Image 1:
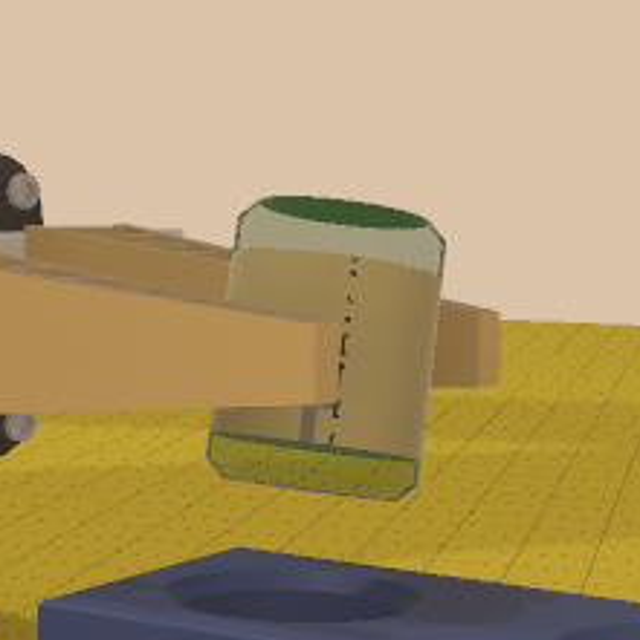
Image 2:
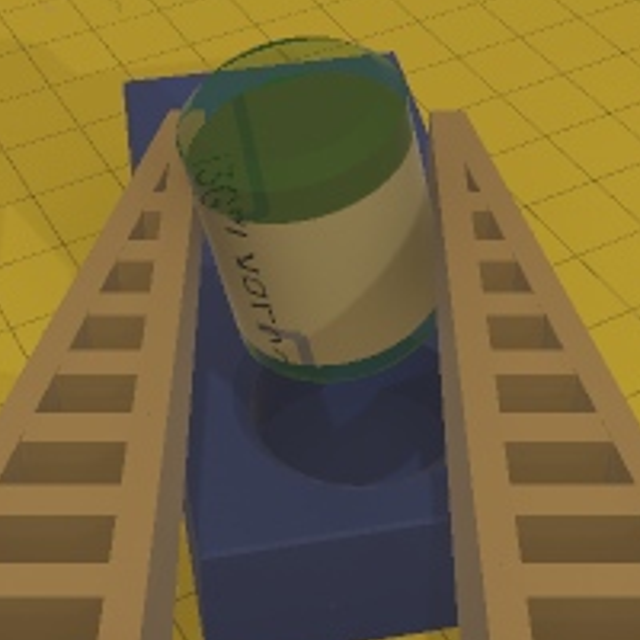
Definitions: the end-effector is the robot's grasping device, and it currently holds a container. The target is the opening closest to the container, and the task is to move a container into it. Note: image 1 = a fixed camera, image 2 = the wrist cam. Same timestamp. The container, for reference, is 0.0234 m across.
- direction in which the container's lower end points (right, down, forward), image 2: [0.20, 0.76, 0.62]
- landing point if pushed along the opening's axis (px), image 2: [344, 385]
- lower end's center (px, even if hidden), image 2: [345, 312]
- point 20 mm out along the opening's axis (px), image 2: [360, 259]
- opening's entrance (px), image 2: [357, 389]
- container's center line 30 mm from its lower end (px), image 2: [287, 104]
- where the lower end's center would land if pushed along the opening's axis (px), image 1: [306, 593]
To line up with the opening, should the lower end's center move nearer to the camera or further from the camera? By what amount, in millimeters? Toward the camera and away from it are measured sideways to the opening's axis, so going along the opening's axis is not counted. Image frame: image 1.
nearer, 0.7 mm
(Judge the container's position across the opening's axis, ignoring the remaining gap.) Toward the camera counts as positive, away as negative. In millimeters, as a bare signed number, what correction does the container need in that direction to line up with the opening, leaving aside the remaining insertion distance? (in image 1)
0.7
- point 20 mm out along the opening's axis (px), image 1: [297, 412]
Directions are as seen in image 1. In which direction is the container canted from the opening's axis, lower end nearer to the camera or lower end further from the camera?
nearer
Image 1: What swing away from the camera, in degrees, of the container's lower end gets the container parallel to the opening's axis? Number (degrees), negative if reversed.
10
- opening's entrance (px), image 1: [292, 594]
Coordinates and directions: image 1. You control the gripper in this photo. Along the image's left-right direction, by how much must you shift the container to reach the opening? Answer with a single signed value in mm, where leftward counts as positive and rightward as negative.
+1.5 mm
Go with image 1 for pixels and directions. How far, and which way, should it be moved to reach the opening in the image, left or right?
1.5 mm left
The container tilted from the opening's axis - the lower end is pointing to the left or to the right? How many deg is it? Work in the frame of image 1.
left, 6°
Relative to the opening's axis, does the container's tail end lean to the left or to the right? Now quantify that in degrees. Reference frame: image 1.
right, 6°
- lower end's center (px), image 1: [308, 489]
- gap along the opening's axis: 11.5 mm
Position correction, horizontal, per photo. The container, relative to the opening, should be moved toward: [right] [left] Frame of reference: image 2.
Right
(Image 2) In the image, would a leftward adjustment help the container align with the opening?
No
